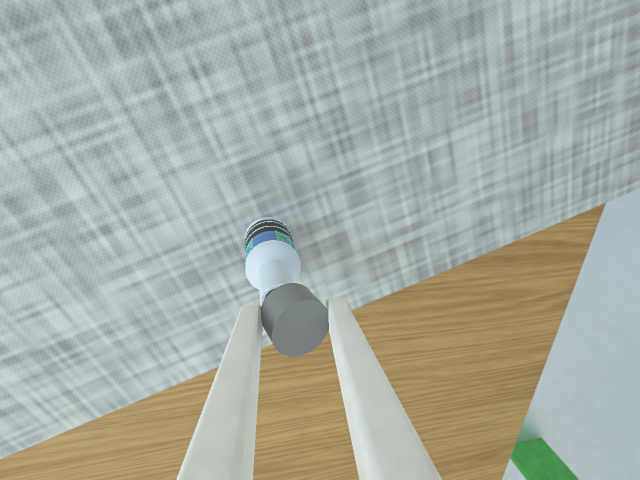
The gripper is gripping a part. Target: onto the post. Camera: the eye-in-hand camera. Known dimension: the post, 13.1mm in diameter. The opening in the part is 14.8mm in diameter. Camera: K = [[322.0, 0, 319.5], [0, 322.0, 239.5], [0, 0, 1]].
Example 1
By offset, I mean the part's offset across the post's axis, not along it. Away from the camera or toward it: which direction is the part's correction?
Away from the camera.

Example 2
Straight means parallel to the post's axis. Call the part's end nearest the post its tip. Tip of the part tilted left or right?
Left

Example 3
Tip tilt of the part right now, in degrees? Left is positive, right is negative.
+14°

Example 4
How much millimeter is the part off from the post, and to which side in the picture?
2.1 mm to the right

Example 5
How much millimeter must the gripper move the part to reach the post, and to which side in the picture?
2.1 mm to the left
